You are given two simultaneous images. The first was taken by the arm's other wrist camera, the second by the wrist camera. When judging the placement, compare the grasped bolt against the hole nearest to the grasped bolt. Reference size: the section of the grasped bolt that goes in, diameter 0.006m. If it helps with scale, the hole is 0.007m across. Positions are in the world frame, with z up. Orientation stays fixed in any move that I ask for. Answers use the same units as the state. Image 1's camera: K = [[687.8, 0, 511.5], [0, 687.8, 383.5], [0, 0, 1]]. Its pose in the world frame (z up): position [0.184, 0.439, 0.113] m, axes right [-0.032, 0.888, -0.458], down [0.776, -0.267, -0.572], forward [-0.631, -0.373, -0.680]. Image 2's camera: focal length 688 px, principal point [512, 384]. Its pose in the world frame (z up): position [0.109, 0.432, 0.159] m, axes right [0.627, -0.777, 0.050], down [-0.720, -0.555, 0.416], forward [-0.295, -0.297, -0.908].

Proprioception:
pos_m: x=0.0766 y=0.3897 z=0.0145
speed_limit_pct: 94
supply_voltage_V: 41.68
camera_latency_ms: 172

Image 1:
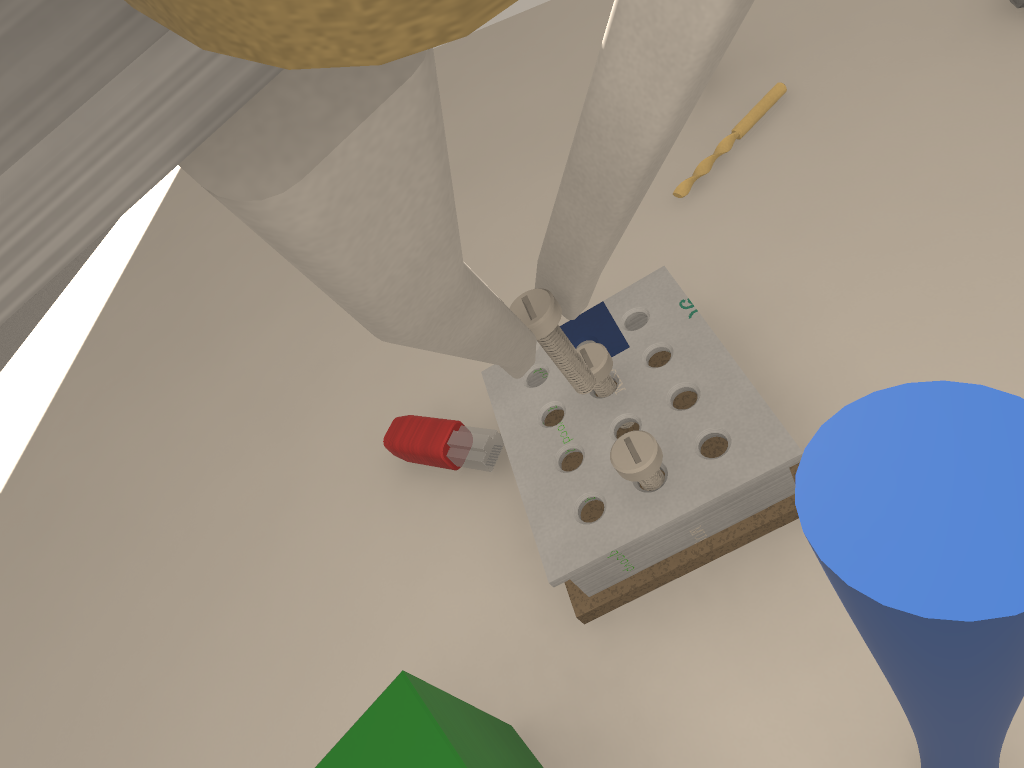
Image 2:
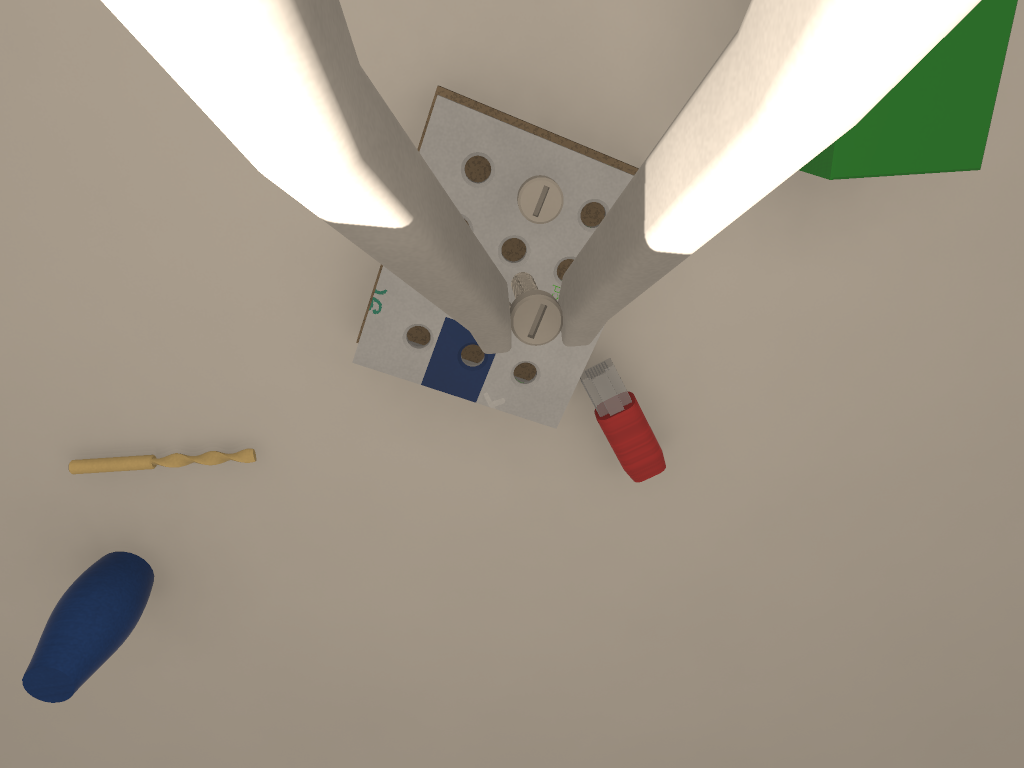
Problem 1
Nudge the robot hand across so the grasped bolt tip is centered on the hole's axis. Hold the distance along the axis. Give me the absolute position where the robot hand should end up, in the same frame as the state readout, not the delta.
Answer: x=0.0787 y=0.3930 z=0.0145
